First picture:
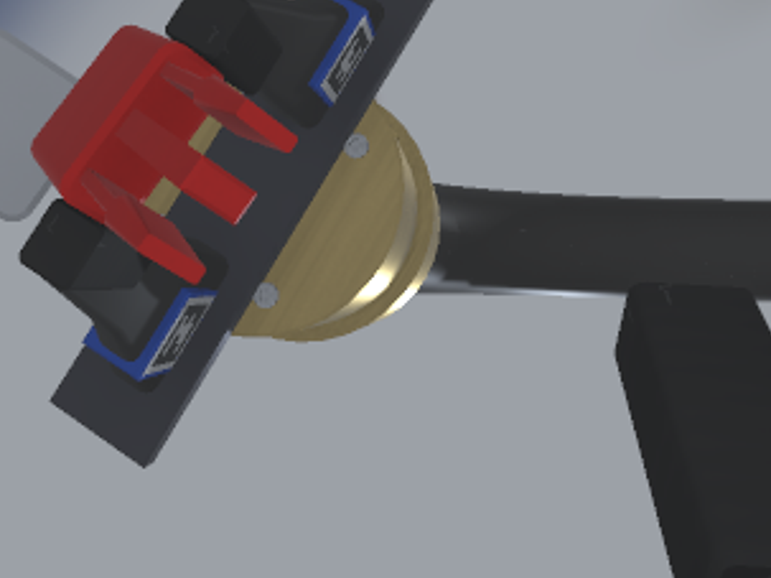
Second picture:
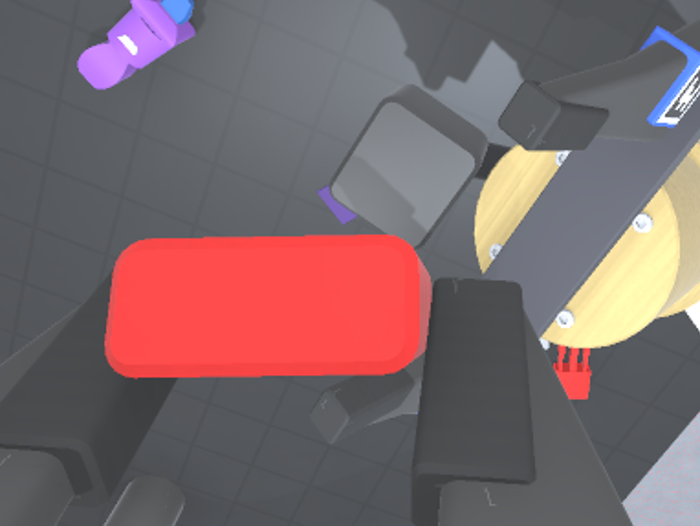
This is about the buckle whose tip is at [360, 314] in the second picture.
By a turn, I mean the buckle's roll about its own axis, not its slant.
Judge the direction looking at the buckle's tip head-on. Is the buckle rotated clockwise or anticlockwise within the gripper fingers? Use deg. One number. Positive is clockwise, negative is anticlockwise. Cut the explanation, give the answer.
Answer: +4
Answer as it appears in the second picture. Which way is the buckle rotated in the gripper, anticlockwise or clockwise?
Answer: Anticlockwise
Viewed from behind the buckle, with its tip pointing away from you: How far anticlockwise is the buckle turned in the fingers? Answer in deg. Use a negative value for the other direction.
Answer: +4
